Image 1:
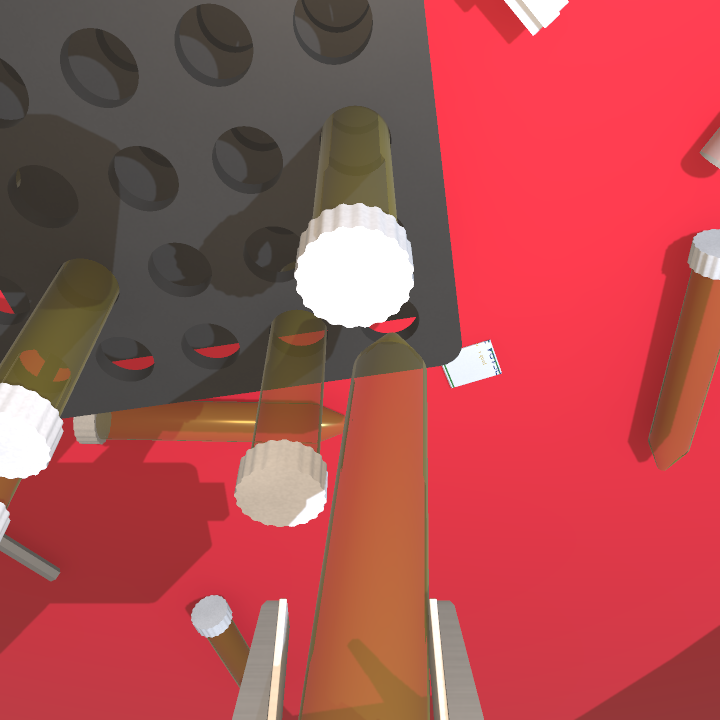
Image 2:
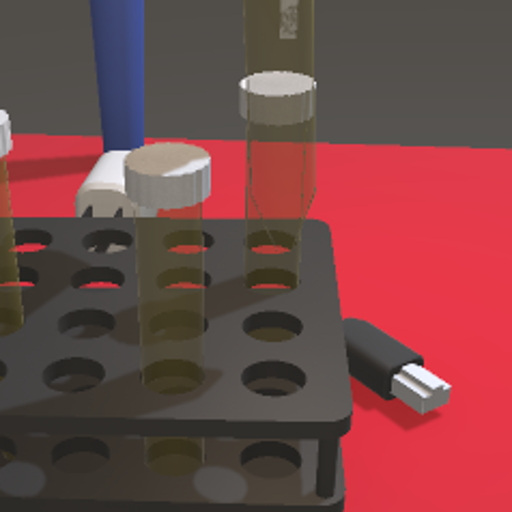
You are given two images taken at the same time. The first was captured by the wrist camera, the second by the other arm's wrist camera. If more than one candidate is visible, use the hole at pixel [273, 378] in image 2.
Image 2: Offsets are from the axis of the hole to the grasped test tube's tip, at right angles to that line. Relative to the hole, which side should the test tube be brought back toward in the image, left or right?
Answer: Left

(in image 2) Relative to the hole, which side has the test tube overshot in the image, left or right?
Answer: Right

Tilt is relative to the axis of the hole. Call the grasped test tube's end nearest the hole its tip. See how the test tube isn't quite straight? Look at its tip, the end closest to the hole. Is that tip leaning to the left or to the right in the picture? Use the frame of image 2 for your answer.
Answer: Right

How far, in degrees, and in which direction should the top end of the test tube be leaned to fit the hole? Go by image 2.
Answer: 3° to the right

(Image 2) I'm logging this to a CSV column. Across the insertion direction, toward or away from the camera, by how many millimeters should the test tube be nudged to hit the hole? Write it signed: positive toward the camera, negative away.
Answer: 15

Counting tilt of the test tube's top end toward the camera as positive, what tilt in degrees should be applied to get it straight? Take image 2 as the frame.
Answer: 7°
